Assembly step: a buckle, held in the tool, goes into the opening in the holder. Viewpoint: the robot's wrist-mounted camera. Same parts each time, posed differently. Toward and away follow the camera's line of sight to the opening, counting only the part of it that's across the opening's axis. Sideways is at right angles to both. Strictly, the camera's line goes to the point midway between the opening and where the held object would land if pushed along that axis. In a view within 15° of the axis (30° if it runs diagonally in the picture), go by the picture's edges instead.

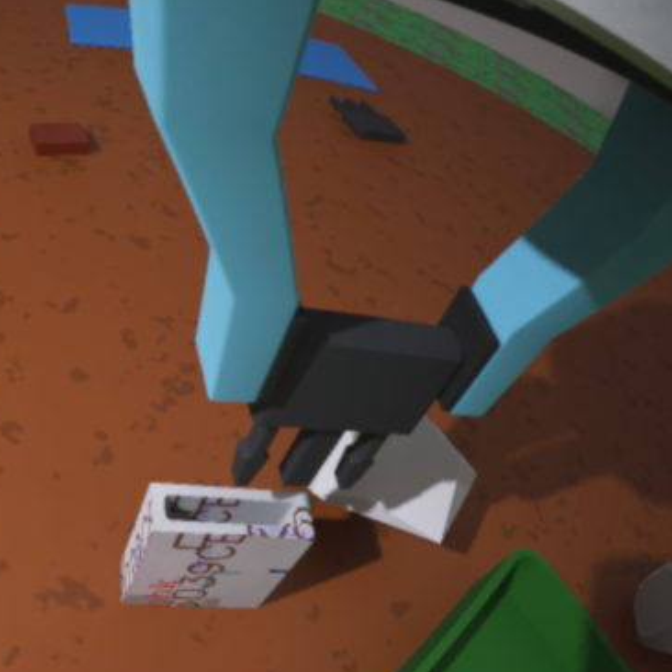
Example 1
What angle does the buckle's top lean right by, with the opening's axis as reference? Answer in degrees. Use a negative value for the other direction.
0

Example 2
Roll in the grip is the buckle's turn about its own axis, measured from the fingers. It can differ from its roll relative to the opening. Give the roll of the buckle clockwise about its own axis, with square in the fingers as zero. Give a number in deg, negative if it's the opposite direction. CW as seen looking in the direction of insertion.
0

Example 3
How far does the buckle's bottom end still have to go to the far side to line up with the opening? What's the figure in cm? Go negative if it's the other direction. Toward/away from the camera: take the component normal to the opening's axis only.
-0.54

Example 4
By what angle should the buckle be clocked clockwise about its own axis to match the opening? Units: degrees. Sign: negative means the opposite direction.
3

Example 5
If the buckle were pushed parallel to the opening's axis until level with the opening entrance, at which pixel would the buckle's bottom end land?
(272, 509)

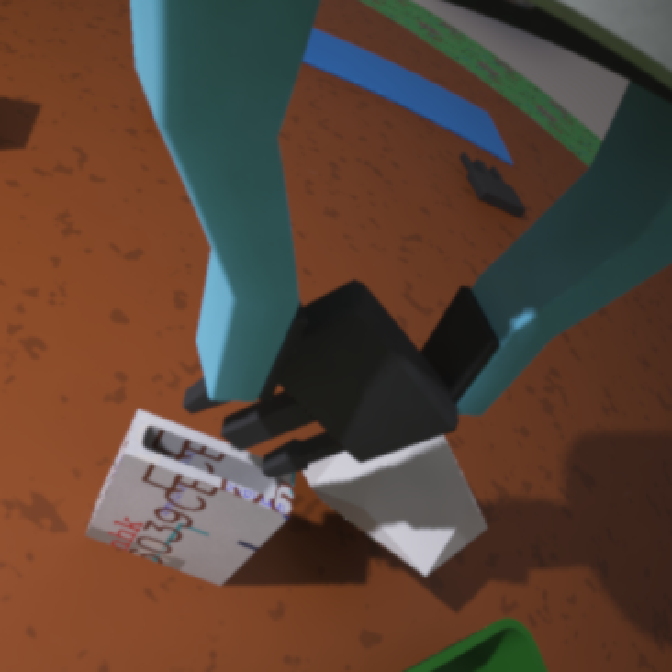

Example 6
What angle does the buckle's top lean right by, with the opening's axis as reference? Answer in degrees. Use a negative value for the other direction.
26

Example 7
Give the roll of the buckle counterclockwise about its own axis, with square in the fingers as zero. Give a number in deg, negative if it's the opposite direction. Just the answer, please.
-22

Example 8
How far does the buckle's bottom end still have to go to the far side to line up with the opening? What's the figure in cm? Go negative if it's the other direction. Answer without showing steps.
-0.22

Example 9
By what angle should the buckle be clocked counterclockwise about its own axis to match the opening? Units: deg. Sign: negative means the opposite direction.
-1

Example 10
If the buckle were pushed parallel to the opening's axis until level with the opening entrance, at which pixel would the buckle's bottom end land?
(217, 453)

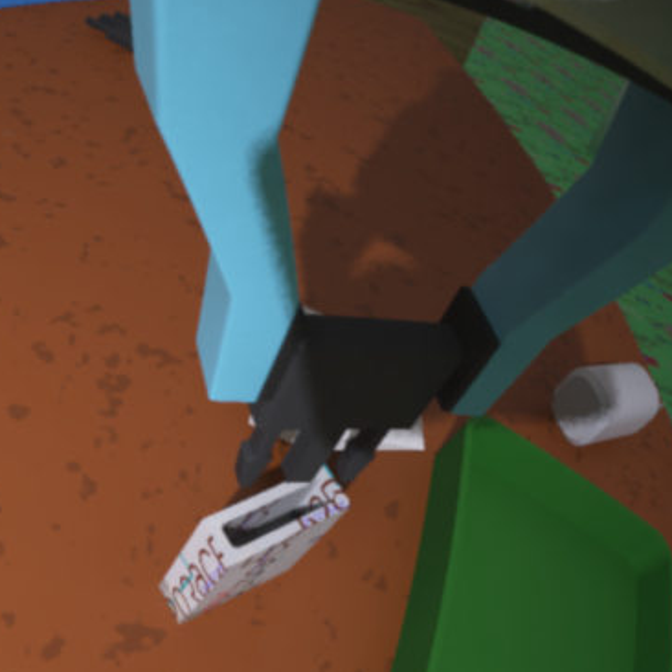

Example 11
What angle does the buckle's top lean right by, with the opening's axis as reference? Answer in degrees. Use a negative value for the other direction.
-3

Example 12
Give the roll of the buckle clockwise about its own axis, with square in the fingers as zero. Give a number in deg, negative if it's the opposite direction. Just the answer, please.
-3

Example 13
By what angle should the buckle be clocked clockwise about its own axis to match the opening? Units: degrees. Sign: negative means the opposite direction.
-21

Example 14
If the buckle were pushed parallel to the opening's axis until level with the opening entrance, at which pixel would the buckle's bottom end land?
(271, 505)
